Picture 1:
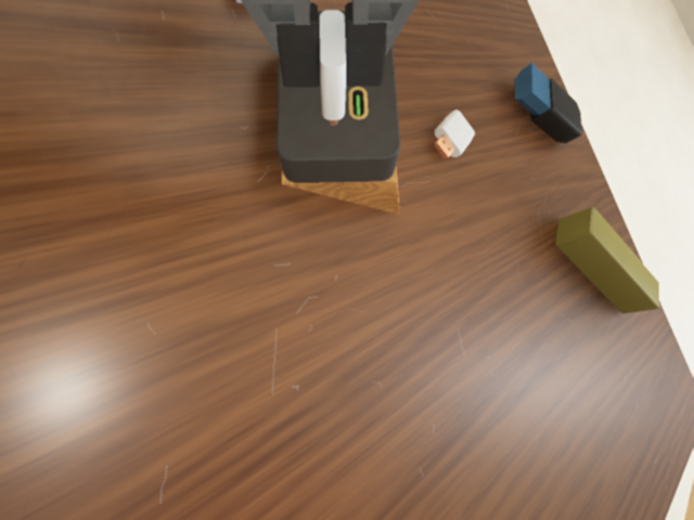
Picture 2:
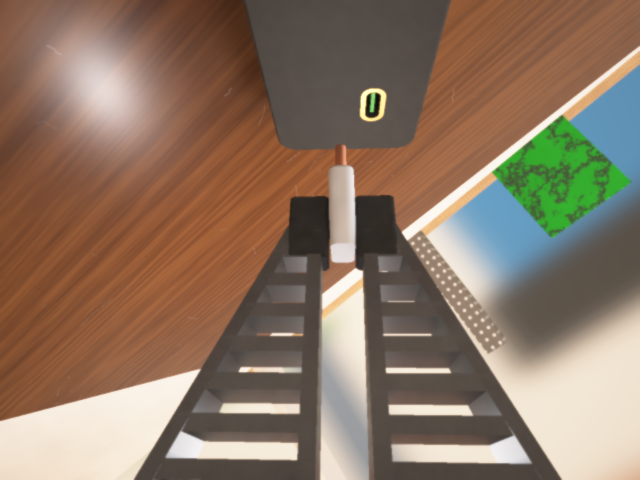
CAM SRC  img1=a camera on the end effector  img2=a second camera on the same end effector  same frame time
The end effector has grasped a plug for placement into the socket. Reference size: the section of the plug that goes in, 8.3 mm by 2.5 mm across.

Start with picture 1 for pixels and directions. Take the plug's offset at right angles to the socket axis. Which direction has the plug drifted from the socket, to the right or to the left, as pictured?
It has drifted to the left.

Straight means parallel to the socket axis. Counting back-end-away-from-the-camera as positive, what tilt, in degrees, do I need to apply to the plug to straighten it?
2 degrees

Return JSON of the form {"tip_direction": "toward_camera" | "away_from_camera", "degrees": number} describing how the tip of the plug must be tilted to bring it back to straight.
{"tip_direction": "toward_camera", "degrees": 2}

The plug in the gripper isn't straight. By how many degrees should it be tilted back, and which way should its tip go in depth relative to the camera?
2°, tip toward the camera

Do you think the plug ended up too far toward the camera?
Yes
